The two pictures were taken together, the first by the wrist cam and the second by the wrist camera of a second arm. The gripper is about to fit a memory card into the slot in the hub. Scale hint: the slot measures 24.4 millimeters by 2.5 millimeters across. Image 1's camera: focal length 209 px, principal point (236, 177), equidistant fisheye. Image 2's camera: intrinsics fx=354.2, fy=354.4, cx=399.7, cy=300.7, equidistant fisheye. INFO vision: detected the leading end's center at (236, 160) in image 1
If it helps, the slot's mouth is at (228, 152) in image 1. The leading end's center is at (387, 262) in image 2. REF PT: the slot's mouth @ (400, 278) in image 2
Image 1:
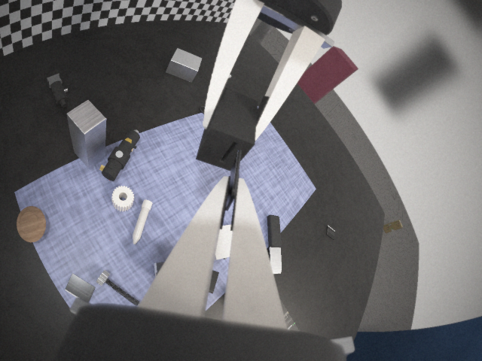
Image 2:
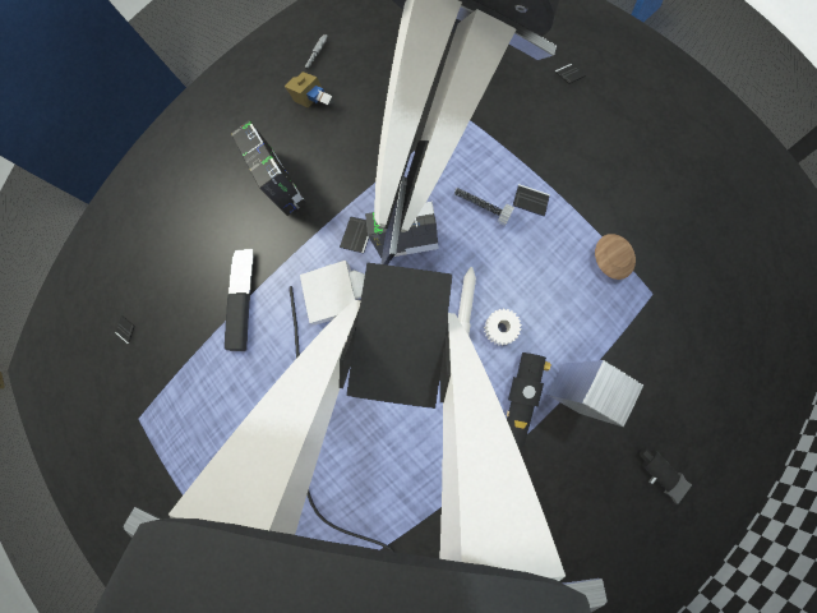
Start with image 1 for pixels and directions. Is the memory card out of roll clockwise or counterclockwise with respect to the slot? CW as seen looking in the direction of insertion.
counterclockwise
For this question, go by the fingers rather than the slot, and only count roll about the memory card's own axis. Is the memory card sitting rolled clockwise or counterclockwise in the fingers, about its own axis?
clockwise
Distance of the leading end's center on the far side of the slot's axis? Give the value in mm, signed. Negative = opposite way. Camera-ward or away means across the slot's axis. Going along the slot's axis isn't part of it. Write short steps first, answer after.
Image 1: leading end at (236, 160), slot at (228, 152)
Image 2: leading end at (387, 262), slot at (400, 278)
Let g be the gap along the axis, d the offset away from image 1's camera, and s the offset to the right in image 1
s ≈ 6.0 mm
In image 1 it looks 4.2 mm out along the axis: 0.79 g + 0.61 d - 0.02 s = 4.2
In image 2 it looks 5.4 mm out along the axis: 0.97 g - 0.22 d + 0.06 s = 5.4
Solving: g = 5.3 mm, d = 0.3 mm
Final answer: 0.3
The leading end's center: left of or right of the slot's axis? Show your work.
Leading end at (236, 160), slot at (228, 152)
Gap along the axis ≈ 5.3 mm
Pushed straight in, it lands at (236, 154)
Its miss has a component of 8.7 px right
Scale that way ≈ 1.46 px/mm
Offset = 8.7 / 1.46 = 6.0 mm
Final answer: right
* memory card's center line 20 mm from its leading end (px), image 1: (232, 186)
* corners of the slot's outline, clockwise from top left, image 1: (233, 142), (237, 143), (223, 162), (220, 161)
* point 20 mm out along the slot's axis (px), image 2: (407, 230)
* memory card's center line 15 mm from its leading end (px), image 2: (392, 226)
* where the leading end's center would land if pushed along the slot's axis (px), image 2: (385, 275)
